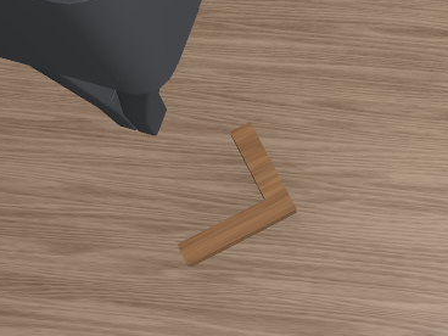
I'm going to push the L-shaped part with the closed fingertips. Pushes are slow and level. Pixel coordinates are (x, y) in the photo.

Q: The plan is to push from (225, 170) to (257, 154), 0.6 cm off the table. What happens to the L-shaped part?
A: It slides, and turns clockwise by about 20° (seen from above).
